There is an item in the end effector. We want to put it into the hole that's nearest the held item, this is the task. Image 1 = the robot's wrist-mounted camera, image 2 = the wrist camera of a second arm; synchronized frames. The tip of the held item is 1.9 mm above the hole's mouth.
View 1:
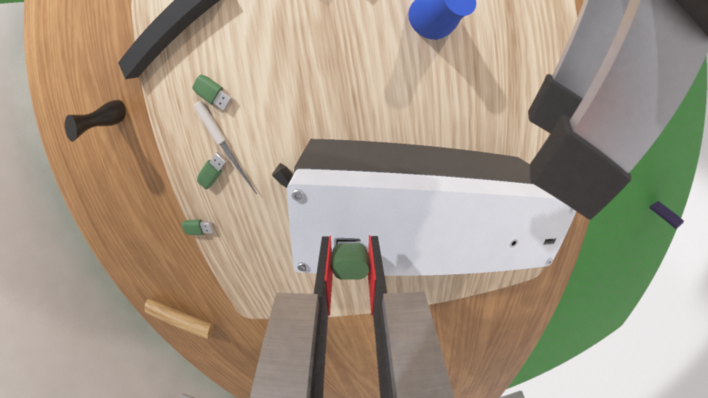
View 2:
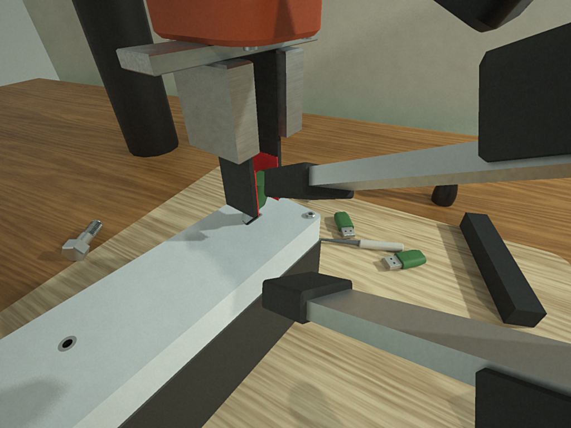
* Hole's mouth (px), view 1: [347, 243]
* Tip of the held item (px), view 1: [349, 245]
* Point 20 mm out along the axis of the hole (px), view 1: [347, 268]
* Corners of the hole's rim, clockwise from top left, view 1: [335, 239], [358, 240], [358, 247], [335, 246]
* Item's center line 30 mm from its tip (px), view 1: [350, 265]
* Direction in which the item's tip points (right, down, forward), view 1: [-0.03, -0.10, 0.99]
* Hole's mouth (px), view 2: [251, 217]
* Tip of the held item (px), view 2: [250, 216]
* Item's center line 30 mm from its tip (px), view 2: [259, 185]
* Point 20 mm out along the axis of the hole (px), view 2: [248, 192]
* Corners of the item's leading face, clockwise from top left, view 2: [240, 219], [253, 209], [258, 213], [246, 223]
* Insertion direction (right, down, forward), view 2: [0.01, 0.79, 0.61]
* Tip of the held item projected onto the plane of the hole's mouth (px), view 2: [250, 218]
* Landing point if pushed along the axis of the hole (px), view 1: [349, 243]

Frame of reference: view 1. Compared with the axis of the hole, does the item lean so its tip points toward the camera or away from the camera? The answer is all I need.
Away

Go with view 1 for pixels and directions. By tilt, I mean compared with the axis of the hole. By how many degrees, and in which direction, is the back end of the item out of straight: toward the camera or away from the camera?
21°, toward the camera

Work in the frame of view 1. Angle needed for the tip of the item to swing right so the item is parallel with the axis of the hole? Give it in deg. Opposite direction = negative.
+1

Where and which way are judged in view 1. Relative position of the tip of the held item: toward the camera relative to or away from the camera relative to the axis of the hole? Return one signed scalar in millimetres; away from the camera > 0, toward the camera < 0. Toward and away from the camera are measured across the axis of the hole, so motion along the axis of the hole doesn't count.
0

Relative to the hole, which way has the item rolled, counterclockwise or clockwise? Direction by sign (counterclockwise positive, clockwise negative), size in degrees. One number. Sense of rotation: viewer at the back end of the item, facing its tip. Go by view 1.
+3

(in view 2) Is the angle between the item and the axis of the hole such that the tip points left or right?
Left
